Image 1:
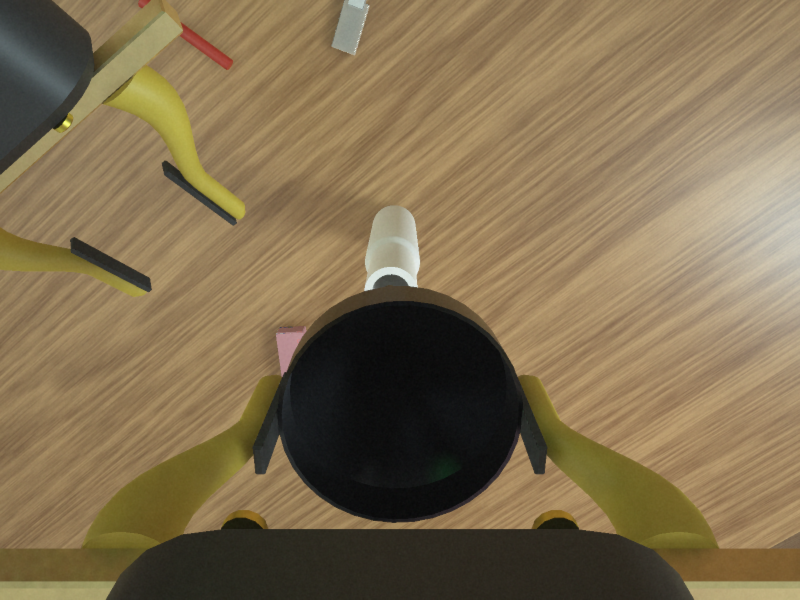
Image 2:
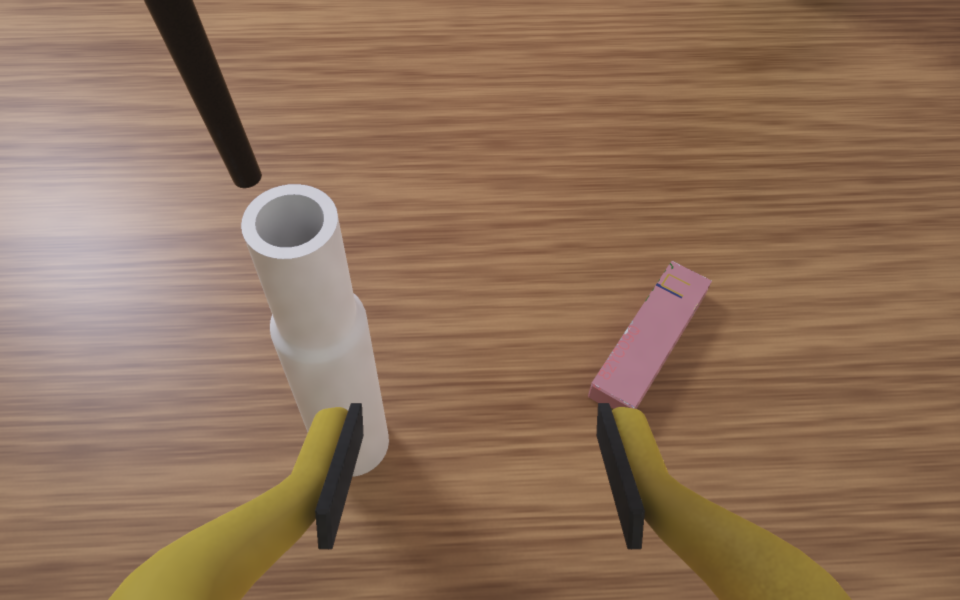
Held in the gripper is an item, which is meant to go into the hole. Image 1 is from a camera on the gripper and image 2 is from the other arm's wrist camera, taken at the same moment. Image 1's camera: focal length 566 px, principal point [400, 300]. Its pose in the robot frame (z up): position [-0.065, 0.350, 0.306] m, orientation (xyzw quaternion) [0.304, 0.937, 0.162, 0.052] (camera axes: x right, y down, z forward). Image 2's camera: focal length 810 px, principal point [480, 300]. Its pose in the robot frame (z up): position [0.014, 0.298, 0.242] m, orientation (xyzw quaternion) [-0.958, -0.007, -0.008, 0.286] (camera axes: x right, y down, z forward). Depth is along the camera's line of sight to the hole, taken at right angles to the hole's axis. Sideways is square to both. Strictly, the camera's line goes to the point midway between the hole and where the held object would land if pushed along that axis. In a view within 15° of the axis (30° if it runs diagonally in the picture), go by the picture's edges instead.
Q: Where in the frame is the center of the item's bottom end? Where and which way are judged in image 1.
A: [389, 292]

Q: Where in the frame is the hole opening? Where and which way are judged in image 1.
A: [391, 292]

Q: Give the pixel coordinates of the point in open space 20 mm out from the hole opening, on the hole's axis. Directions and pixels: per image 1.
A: [390, 312]

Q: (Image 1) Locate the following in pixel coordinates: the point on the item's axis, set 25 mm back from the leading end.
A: [391, 316]

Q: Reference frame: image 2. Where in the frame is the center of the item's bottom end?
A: [247, 177]

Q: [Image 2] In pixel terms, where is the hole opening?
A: [289, 220]

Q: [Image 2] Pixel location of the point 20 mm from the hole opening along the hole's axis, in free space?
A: [270, 151]

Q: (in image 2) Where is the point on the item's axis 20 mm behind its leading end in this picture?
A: [210, 94]

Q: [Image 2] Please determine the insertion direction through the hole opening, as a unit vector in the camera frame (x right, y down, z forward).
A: [-0.02, 0.55, 0.84]

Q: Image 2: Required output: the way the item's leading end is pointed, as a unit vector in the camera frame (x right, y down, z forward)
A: [0.05, 0.53, 0.85]

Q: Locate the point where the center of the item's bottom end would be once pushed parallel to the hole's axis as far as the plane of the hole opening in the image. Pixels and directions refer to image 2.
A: [268, 240]

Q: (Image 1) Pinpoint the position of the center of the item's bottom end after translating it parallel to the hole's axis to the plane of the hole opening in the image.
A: [390, 275]

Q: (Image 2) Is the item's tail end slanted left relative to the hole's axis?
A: yes

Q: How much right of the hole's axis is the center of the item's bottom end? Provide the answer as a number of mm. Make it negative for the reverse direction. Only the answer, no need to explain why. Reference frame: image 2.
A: -5.2

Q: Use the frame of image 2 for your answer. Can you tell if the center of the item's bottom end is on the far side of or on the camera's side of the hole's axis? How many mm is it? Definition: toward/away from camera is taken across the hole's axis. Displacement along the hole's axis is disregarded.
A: 3.6 mm to the camera's side

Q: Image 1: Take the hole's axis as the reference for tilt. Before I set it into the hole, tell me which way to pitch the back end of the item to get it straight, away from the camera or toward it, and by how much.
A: Away from the camera by 3°

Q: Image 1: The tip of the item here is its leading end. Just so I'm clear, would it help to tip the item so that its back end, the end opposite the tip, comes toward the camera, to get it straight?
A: No
